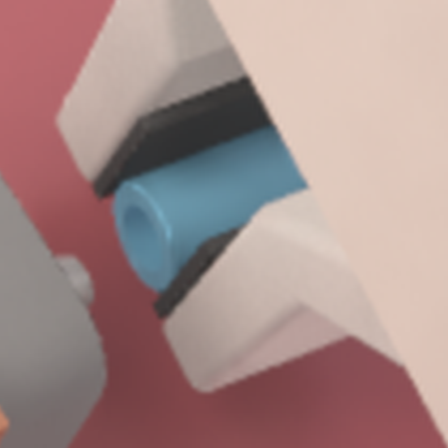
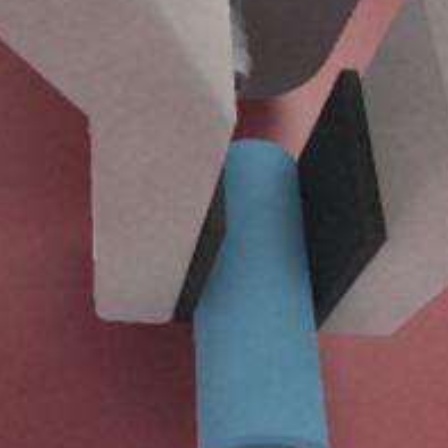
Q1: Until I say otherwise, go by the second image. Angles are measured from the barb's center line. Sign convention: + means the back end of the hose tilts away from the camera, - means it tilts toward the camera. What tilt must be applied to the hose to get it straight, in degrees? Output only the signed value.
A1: +2
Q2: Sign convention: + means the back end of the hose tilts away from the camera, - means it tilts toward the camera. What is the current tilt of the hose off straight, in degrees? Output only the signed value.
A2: -2
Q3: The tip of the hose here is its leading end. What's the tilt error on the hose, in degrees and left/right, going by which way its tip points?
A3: 4° right
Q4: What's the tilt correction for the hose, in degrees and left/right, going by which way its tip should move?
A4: 4° left
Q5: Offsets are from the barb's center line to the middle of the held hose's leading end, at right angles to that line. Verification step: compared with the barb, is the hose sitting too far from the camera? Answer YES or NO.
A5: YES
